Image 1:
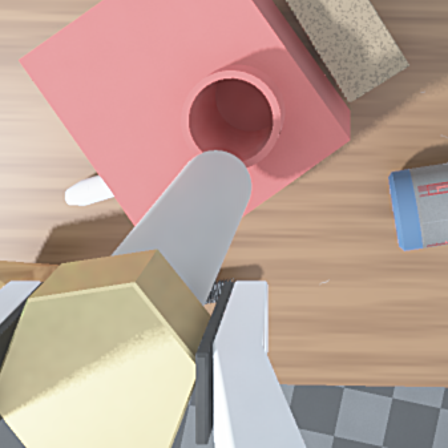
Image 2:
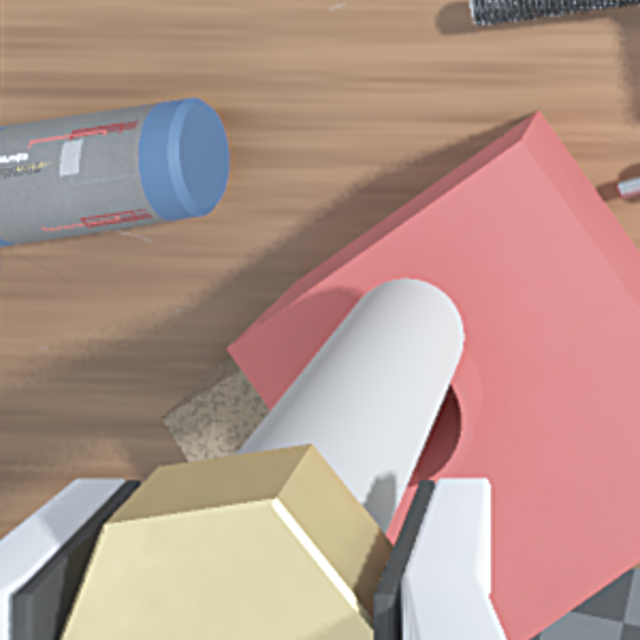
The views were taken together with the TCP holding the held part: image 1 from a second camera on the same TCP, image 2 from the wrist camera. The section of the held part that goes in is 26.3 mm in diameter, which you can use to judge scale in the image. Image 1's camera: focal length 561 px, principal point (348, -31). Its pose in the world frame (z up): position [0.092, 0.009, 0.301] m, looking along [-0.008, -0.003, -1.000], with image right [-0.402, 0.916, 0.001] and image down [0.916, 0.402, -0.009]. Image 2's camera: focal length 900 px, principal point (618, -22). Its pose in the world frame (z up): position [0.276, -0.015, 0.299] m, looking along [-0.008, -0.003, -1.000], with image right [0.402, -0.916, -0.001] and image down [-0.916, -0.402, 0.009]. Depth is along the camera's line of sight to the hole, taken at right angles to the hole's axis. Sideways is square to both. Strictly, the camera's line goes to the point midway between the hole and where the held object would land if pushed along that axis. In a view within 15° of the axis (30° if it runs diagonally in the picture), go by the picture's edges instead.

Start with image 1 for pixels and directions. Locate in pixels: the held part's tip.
(215, 186)
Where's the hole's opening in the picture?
(230, 120)
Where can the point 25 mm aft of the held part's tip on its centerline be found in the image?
(196, 217)
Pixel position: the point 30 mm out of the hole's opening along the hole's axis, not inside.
(211, 145)
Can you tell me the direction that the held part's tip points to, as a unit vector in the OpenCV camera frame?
[0.00, 0.00, 1.00]
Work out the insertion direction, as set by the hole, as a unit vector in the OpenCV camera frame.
[0.00, 0.01, 1.00]
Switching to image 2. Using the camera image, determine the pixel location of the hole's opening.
(393, 421)
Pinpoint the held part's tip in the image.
(405, 337)
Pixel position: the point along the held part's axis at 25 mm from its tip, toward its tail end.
(375, 387)
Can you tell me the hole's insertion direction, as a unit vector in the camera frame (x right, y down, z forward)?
[0.00, -0.01, 1.00]
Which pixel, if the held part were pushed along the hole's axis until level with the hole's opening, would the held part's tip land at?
(411, 325)
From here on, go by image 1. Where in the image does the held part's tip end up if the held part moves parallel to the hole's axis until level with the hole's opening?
(219, 180)
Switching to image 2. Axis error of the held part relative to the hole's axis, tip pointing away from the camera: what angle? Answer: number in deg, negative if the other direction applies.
0
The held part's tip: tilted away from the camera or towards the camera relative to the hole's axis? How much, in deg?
0°
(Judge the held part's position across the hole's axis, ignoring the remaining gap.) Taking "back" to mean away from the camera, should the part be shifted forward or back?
back
